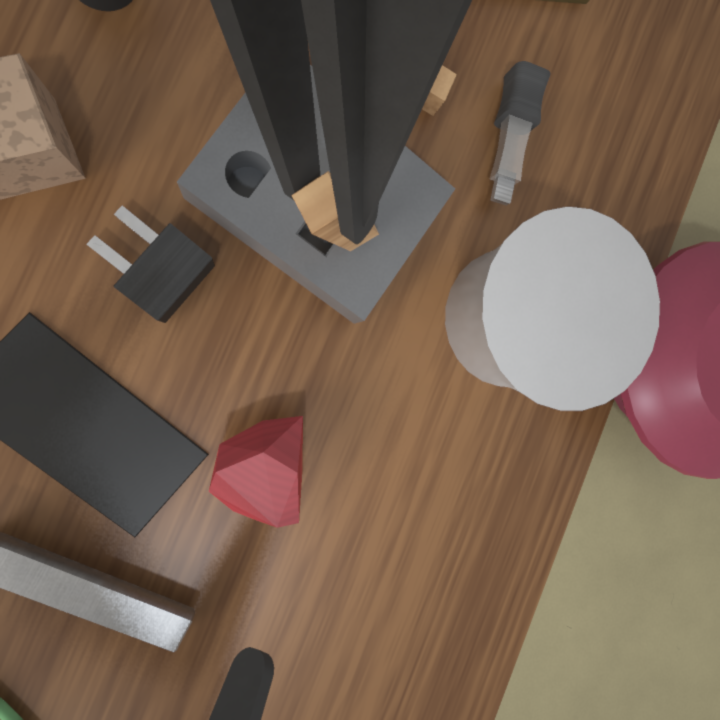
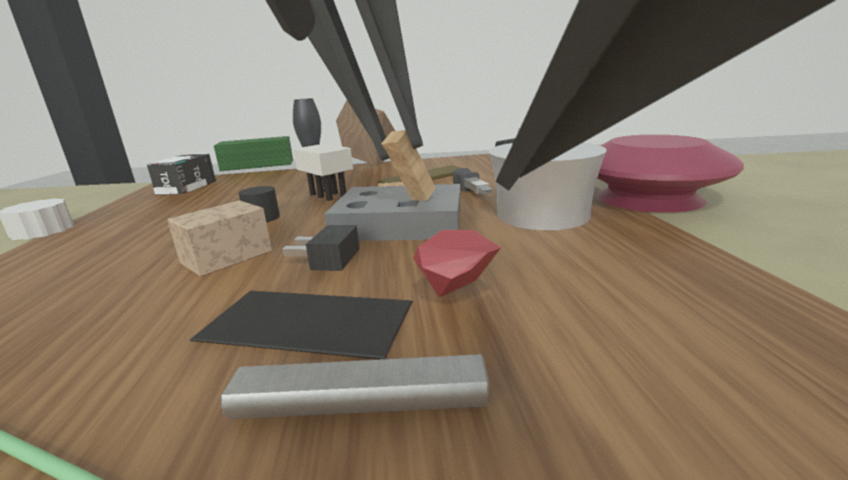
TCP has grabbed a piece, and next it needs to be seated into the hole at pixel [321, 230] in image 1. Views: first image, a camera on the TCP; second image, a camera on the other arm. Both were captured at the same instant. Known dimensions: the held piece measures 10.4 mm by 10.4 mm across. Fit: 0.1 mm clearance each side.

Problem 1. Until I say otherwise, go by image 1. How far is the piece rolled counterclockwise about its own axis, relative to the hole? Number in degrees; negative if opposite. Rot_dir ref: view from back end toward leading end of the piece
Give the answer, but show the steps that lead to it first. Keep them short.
Across its leading end, its midline runs from (343, 236) to (371, 219)
Matched to the hole, that would run from (348, 242) to (366, 213)
So it's rolled about 26° clockwise
Answer: -26
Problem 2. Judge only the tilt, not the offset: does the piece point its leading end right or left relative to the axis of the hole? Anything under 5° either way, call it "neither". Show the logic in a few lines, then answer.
Leading end at (357, 228)
30 mm back along its center line: (329, 209)
If it were straight, that would be at (384, 197)
The difference has a component of 51.9 px left
At about 3.9 px/mm, that's 51.9 / 3.9 = 13.3 mm
Its back end leans asin(13.3 / 30) = 26° that way, so its leading end points right
Answer: right
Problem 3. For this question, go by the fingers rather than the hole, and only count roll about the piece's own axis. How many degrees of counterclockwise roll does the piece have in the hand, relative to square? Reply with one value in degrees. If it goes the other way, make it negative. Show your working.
Across its leading end, its midline runs from (343, 236) to (371, 219)
Square in the fingers, that would run from (348, 242) to (366, 213)
So it's rolled about 26° clockwise
Answer: -26
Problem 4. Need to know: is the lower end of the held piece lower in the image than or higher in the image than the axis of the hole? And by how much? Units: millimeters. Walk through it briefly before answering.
Leading end at (357, 228), hole at (321, 230)
Gap along the axis ≈ 2.9 mm
Pushed straight in, it lands at (355, 230)
Its miss has a component of 2.0 px up in the image
Scale that way ≈ 3.19 px/mm
Offset = 2.0 / 3.19 = 0.6 mm
Answer: higher, 0.6 mm
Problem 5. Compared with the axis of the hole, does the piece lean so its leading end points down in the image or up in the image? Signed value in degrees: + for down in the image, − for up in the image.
-5
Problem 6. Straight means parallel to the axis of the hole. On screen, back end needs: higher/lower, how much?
Higher, 5°
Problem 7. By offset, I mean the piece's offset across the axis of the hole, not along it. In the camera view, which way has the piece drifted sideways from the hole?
To the right
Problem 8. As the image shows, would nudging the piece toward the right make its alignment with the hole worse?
Yes
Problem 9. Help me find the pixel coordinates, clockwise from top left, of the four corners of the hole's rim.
(317, 206), (344, 227), (325, 254), (298, 233)
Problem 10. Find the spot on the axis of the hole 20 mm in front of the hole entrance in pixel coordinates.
(332, 212)
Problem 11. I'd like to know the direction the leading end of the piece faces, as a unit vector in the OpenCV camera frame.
[0.24, -0.13, 0.96]
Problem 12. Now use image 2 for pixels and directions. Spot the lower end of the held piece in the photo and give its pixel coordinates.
(424, 194)
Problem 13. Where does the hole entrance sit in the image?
(407, 203)
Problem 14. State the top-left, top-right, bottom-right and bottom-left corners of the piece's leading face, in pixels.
(420, 188), (435, 188), (427, 200), (412, 200)
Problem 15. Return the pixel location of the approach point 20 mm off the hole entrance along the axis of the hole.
(405, 166)
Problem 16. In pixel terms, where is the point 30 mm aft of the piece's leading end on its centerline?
(401, 149)
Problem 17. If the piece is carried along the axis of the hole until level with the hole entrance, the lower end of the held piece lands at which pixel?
(424, 199)
